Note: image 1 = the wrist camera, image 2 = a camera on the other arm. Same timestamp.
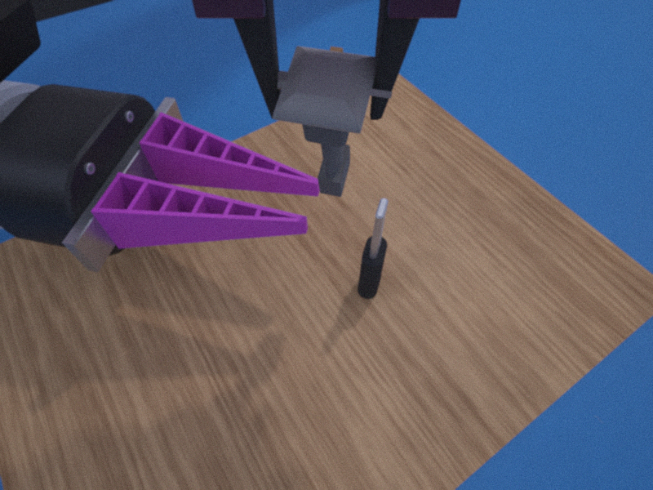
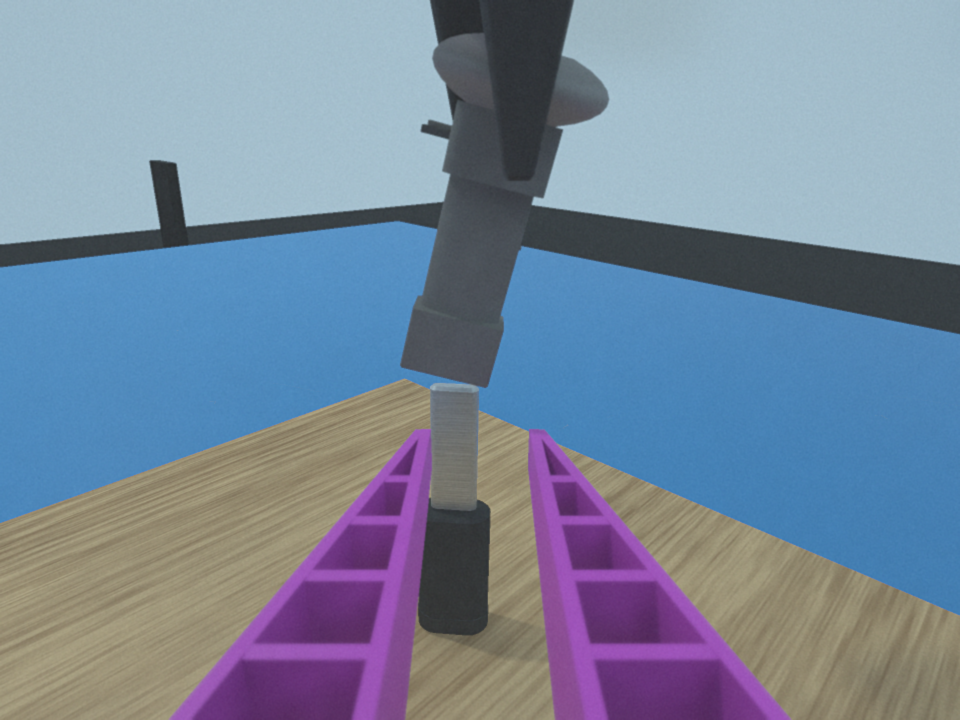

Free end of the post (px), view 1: (382, 207)
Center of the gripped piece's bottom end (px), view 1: (335, 177)
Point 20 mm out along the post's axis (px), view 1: (387, 176)
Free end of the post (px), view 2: (454, 385)
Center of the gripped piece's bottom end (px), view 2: (445, 369)
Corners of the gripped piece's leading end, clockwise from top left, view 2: (405, 350), (488, 370), (487, 389), (399, 367)
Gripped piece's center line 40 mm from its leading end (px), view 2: (495, 171)
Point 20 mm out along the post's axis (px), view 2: (454, 306)
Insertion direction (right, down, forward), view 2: [-0.02, 0.93, 0.36]
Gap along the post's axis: 13.1 mm
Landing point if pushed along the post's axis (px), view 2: (445, 426)
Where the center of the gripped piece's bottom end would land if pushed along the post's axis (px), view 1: (335, 196)

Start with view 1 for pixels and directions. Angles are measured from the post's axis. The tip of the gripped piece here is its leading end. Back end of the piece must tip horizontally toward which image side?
Right

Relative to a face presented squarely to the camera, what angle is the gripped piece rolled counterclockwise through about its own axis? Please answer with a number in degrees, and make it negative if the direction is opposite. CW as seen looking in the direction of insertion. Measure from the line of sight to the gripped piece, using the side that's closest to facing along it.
-18

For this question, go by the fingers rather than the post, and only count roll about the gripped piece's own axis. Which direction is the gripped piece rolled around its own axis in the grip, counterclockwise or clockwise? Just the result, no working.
Clockwise

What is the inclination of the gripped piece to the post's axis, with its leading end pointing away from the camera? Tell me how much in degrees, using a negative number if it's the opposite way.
13

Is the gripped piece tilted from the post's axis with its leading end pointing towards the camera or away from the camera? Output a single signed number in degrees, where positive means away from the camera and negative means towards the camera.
13

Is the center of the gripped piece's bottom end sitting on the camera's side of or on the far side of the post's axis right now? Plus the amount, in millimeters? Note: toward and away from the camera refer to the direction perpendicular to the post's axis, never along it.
Far side, 3.6 mm

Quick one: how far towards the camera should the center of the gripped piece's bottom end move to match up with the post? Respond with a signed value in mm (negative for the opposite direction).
3.6
